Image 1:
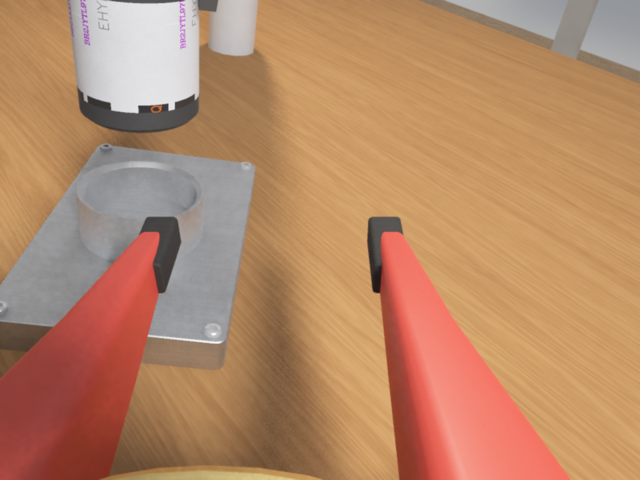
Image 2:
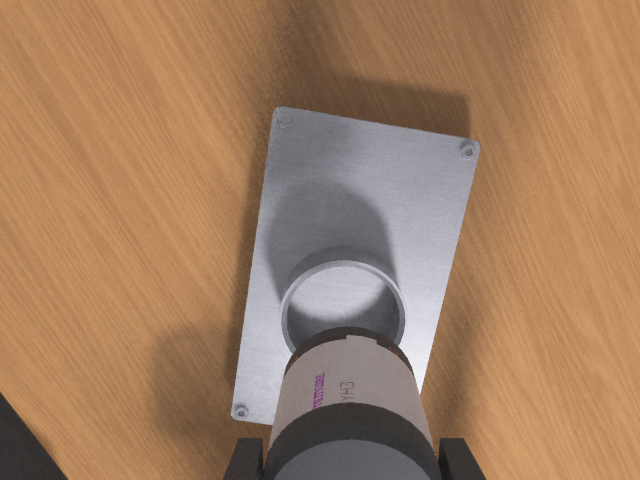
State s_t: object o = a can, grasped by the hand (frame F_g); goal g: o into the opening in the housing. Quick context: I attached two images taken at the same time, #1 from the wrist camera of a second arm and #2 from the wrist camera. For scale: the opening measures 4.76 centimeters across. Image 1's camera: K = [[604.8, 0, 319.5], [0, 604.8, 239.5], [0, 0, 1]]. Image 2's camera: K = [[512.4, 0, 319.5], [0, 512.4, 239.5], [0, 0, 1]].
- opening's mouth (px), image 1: (142, 188)
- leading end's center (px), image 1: (140, 111)
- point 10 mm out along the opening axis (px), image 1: (142, 168)
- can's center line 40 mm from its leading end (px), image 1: (134, 6)
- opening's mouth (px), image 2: (343, 322)
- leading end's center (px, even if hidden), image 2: (348, 384)
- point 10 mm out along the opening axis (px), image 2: (344, 332)
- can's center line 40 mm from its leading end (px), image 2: (350, 462)
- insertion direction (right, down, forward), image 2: [0.00, -0.26, 0.97]
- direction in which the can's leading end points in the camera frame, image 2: [0.04, -0.26, 0.97]
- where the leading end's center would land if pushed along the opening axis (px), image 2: (343, 335)
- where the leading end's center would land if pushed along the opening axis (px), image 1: (141, 195)
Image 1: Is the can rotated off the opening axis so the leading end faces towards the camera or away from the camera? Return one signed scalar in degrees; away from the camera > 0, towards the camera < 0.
0
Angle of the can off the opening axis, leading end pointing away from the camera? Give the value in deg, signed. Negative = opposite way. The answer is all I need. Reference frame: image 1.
0
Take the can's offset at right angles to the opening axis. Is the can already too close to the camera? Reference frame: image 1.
Yes
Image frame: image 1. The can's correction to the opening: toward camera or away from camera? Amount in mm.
Away from camera, 6.0 mm.
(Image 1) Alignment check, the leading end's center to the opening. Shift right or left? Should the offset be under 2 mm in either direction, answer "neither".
neither
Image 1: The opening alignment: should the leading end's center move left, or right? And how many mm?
right, 0.2 mm
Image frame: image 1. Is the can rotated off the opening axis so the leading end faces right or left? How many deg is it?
right, 2°
